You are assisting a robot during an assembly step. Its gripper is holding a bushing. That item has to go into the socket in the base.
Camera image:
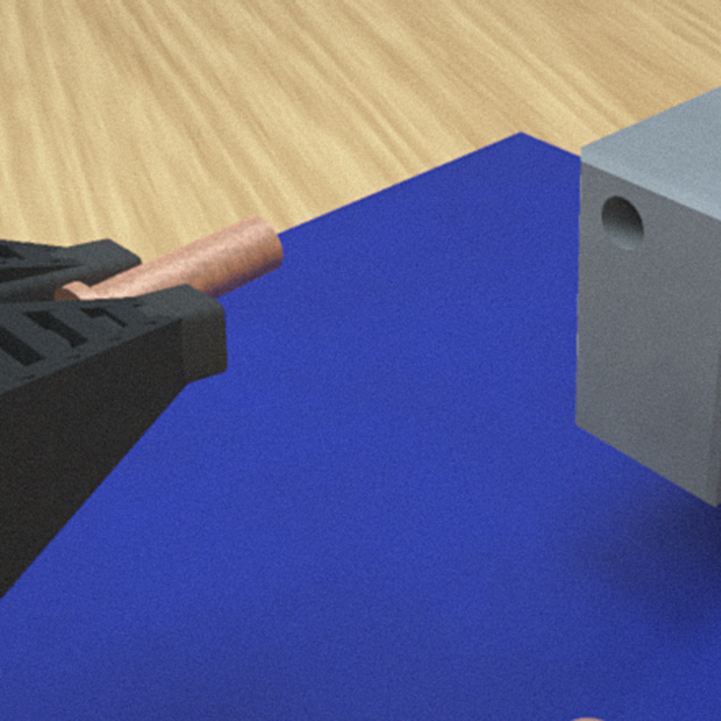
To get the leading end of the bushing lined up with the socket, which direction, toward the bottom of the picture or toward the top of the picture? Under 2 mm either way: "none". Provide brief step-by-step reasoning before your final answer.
Tip at [263, 242], socket at [622, 223]
Gap along the axis ≈ 64.4 mm
Pushed straight in, it lands at [569, 117]
Its miss has a component of 118.7 px toward the top of the picture
Scale that way ≈ 5.68 px/mm
Offset = 118.7 / 5.68 = 20.9 mm
=> down
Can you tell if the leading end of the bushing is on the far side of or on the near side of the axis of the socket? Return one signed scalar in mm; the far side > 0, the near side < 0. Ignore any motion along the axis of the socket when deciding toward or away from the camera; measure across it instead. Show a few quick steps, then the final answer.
Tip at [263, 242], socket at [622, 223]
Gap along the axis ≈ 64.4 mm
Pushed straight in, it lands at [569, 117]
Its miss has a component of 5.5 px to the far side
Scale that way ≈ 3.77 px/mm
Offset = 5.5 / 3.77 = 1.5 mm
=> 1.5
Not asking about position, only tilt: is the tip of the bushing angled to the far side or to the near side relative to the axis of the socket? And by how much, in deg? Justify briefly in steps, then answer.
If it were straight, the bushing would be seen about 63° from end-on
It's seen about 60° from end-on
Its back end leans 63 - 60 = 3° to the near side, so its tip points to the far side
=> far side, 3°
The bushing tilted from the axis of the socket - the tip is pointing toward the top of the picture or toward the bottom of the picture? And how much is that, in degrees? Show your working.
Tip at [263, 242]
10 mm back along its center line: [207, 269]
If it were straight, that would be at [204, 267]
The difference has a component of 3.2 px toward the bottom of the picture
At about 7.27 px/mm, that's 3.2 / 7.27 = 0.4 mm
Its back end leans asin(0.4 / 10) = 2° that way, so its tip points toward the top of the picture
=> up, 2°
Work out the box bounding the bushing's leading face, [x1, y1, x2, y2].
[245, 215, 283, 269]
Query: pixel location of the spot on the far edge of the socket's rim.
[604, 230]
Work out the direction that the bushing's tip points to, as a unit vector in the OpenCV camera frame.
[0.63, -0.45, 0.64]
